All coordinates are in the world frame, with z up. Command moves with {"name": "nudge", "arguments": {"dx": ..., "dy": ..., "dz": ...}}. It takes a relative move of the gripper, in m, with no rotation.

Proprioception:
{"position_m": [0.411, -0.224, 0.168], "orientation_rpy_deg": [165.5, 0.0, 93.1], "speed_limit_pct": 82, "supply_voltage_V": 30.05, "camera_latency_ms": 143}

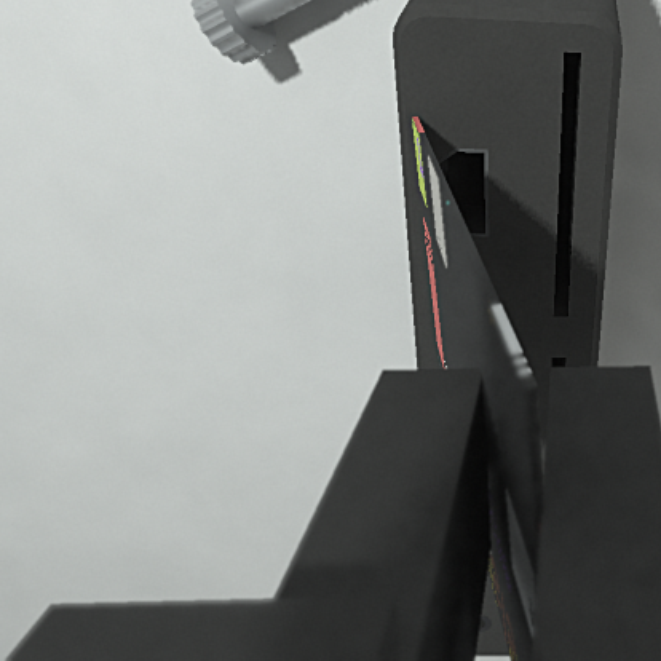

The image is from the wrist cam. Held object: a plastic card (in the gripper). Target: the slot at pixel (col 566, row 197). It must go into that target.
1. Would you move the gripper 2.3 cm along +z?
{"name": "nudge", "arguments": {"dx": 0.000, "dy": 0.000, "dz": 0.023}}
